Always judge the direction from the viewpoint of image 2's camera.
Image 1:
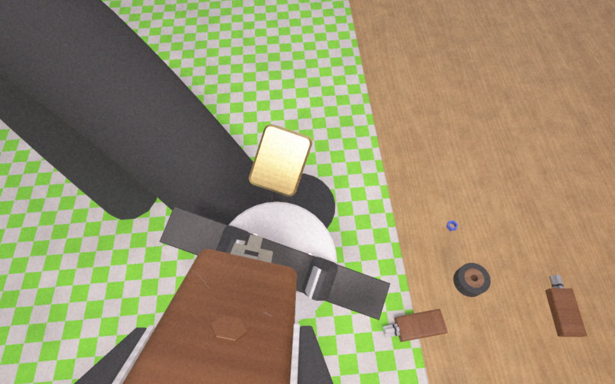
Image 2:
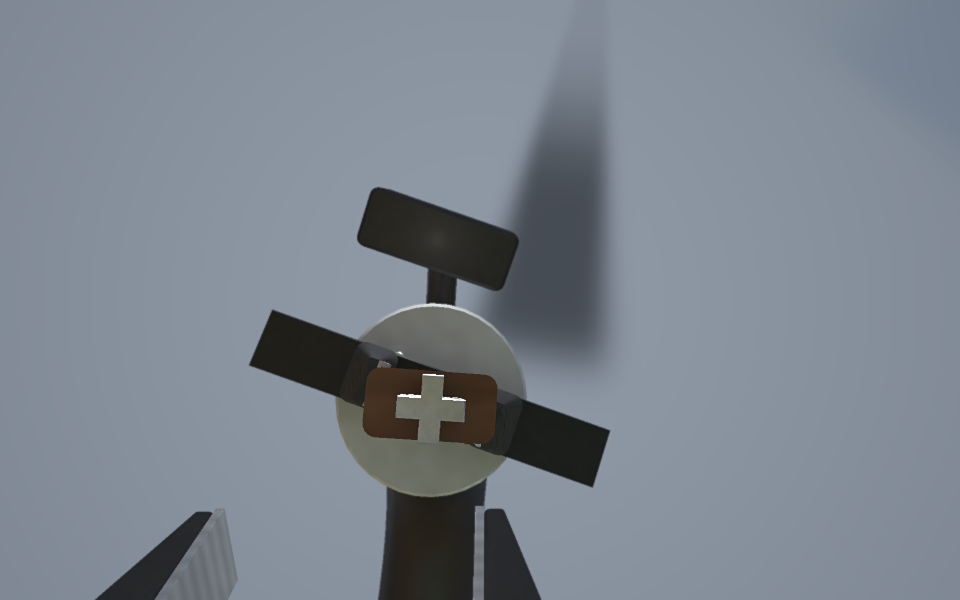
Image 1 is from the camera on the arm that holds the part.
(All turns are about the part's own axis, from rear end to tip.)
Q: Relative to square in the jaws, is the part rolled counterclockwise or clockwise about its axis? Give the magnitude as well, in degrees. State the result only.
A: counterclockwise, 15°
